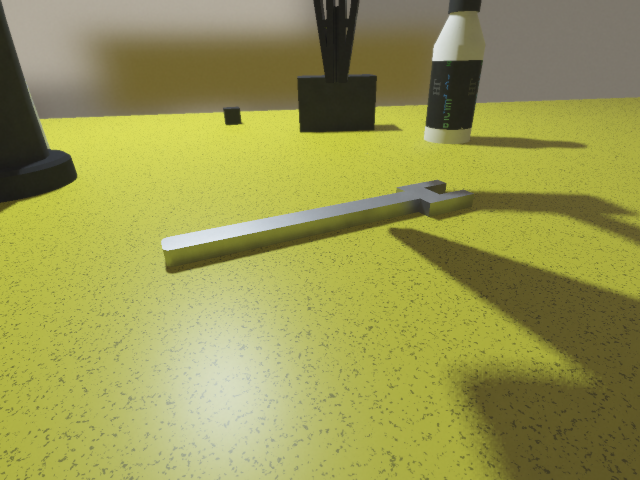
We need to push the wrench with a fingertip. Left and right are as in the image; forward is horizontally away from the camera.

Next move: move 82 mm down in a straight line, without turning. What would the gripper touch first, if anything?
The table
